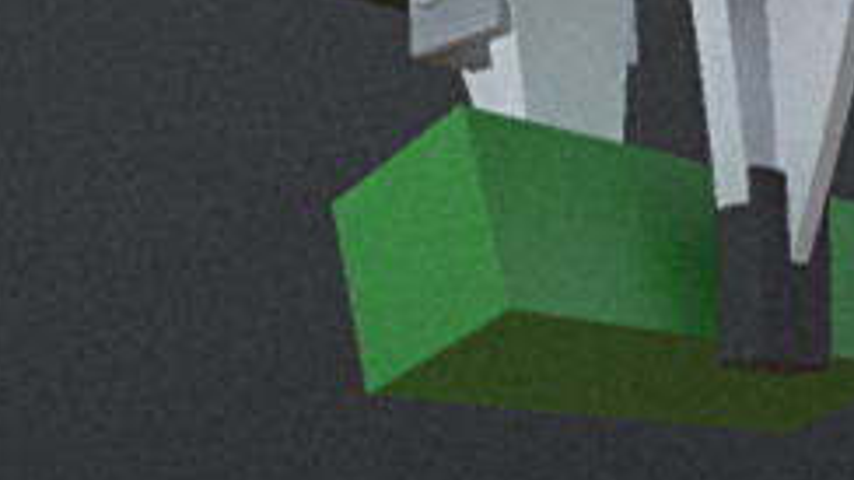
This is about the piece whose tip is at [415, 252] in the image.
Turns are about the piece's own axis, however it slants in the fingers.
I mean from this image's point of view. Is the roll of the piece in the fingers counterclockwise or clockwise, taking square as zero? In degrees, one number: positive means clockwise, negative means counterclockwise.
-18.4

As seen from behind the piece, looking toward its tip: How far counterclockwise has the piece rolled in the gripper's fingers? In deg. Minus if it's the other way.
-18.4

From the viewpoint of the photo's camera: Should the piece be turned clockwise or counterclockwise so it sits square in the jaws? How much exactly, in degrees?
clockwise, 18.4 degrees

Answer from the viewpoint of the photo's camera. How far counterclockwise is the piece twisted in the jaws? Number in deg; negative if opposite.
18.4
